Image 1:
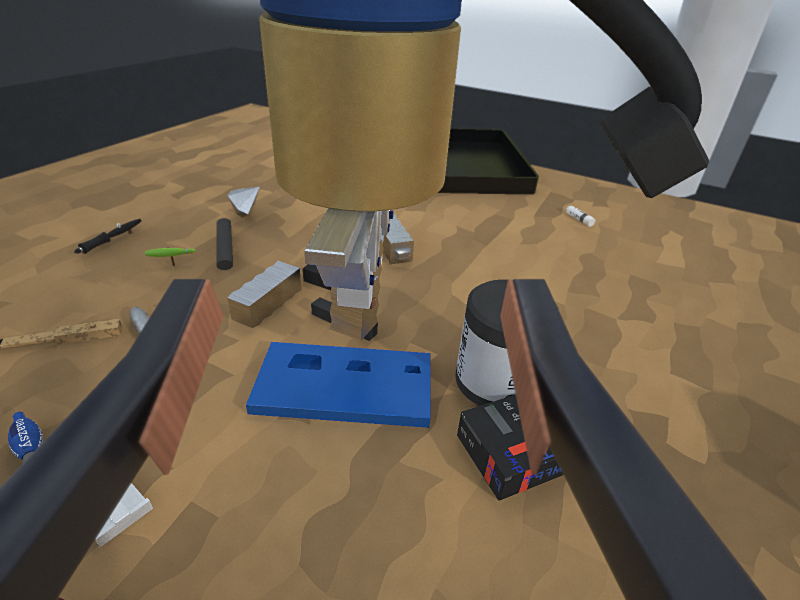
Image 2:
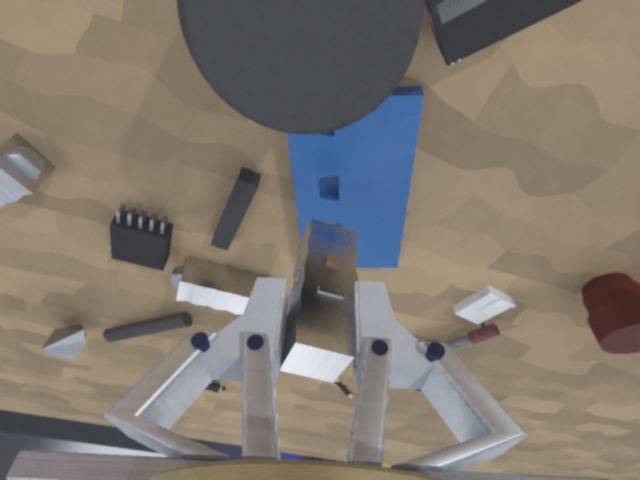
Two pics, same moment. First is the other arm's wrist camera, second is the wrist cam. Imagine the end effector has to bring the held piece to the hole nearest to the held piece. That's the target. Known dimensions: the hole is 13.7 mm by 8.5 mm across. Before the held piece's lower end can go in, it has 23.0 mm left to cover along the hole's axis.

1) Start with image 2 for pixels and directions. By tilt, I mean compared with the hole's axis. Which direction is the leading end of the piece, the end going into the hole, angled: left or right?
right

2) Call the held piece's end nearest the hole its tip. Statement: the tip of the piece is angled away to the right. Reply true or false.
true

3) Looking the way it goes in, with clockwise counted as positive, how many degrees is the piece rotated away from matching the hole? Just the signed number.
+21.8

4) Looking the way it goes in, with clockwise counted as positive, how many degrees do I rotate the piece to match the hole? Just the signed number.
-21.8

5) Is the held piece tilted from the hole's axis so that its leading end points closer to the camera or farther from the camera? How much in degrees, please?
2.3 degrees farther

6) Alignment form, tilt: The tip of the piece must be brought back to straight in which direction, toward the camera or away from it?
The tip must be brought back 2.3° toward the camera.

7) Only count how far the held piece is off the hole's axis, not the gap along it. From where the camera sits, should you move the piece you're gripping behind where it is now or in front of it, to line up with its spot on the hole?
In front

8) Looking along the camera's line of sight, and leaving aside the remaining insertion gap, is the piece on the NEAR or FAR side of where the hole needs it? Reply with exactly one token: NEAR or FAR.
FAR

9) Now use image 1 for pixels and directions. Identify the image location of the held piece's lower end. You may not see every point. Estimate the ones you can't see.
(353, 333)

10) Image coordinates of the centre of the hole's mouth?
(359, 365)

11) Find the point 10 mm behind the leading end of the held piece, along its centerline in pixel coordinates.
(354, 319)

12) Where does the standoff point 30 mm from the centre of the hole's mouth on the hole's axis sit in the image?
(359, 324)

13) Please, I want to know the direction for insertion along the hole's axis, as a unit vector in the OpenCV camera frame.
[-0.05, 0.81, 0.59]

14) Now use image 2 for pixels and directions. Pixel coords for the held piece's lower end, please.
(327, 232)

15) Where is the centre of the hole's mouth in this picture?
(328, 189)

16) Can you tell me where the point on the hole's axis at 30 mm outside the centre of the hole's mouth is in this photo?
(327, 239)

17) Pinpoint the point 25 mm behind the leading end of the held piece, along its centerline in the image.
(323, 280)

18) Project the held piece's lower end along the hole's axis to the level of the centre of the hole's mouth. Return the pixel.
(328, 194)

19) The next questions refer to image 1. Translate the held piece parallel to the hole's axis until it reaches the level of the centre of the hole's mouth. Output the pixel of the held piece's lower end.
(353, 364)

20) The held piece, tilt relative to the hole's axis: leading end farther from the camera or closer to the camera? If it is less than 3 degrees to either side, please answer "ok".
ok
